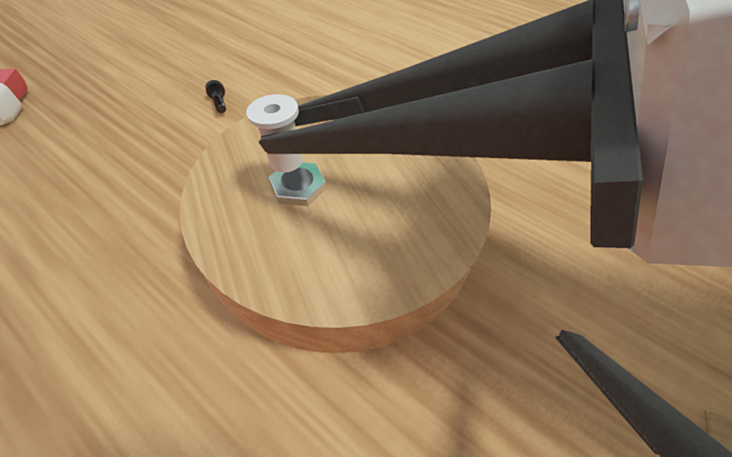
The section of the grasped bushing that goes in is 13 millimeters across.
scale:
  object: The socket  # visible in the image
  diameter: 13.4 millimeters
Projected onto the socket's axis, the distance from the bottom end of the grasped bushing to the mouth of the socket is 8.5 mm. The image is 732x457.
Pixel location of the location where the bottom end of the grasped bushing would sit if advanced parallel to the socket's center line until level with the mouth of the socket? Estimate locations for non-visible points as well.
(289, 176)
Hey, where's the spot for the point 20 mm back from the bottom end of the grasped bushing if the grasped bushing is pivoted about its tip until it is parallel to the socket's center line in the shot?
(277, 118)
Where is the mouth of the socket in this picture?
(297, 178)
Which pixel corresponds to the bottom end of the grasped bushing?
(286, 161)
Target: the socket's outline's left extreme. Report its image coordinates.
(280, 181)
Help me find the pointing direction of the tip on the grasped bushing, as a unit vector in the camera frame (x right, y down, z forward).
[0.03, 0.62, 0.78]
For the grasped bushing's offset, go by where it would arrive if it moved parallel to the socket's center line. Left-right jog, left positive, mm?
-3.1 mm
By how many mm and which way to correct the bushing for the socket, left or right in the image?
3.1 mm right
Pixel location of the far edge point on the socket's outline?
(295, 167)
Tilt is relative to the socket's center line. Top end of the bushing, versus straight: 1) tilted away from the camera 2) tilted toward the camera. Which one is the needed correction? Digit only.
2
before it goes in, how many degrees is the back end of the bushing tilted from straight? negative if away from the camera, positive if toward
-3°
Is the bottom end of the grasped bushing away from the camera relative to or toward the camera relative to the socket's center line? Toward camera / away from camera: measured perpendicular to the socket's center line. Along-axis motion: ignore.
Away
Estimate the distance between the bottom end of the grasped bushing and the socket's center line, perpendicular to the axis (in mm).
3.7 mm
